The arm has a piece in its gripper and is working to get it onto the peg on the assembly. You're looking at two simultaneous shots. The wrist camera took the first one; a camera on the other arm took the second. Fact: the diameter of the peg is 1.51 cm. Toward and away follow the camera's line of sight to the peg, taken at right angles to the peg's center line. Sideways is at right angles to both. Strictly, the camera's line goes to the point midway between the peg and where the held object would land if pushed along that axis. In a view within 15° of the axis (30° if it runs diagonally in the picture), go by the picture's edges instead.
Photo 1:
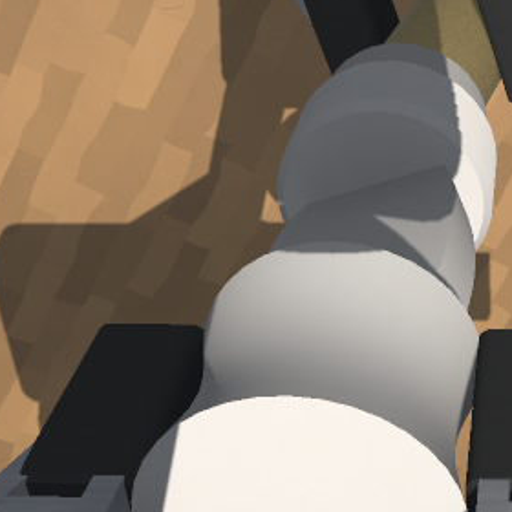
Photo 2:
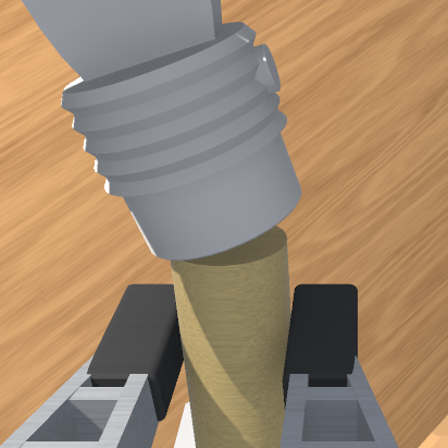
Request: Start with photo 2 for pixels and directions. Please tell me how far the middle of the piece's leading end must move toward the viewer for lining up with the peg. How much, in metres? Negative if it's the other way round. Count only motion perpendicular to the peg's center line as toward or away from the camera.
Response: 0.0000
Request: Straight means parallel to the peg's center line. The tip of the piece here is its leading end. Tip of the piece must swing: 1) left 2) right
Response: 1
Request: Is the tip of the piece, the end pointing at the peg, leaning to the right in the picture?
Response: Yes
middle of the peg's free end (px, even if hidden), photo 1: (413, 108)
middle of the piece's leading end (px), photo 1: (404, 122)
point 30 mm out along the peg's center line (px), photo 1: (315, 257)
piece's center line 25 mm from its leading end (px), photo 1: (379, 222)
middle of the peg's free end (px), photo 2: (228, 240)
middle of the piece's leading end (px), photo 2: (226, 218)
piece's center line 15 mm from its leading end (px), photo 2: (177, 106)
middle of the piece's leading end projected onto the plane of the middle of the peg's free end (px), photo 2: (228, 240)
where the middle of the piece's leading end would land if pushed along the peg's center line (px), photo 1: (413, 109)
